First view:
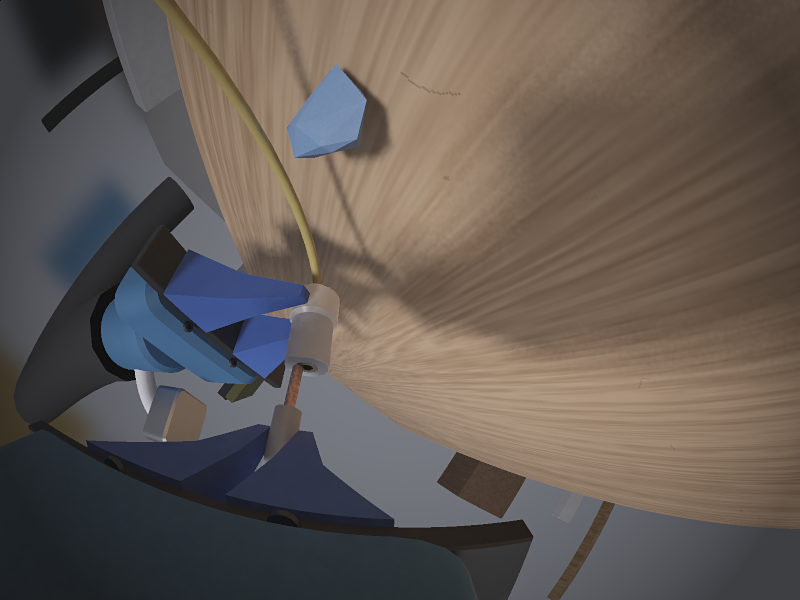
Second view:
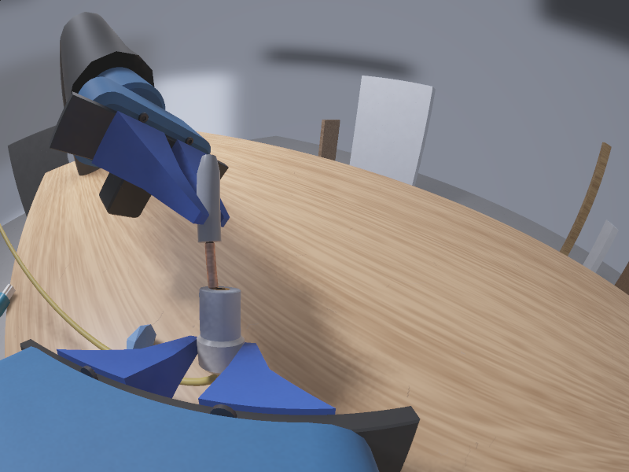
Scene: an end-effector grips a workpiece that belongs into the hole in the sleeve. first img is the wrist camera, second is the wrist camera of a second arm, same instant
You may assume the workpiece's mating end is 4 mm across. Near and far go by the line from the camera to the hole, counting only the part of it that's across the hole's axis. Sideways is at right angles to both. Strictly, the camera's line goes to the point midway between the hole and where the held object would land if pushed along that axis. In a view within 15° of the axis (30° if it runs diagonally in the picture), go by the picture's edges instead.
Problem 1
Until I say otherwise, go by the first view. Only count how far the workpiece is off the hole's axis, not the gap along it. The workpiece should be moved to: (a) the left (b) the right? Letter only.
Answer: b

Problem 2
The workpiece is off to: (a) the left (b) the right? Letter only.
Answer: a

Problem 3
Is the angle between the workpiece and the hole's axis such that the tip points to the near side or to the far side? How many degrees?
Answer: 5° to the far side

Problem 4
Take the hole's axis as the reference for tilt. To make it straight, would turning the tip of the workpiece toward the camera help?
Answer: Yes

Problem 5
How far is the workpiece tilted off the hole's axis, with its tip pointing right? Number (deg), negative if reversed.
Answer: 5

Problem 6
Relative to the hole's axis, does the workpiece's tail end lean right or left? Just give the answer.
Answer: left
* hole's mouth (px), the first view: (306, 367)
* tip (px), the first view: (298, 366)
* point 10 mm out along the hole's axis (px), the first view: (303, 392)
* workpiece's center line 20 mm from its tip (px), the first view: (287, 416)
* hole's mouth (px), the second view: (220, 288)
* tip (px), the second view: (213, 288)
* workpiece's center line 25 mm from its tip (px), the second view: (208, 223)
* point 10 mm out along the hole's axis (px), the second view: (220, 263)
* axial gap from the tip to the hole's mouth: 0.3 mm
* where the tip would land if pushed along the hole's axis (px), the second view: (213, 289)
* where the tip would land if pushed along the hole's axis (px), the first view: (298, 365)
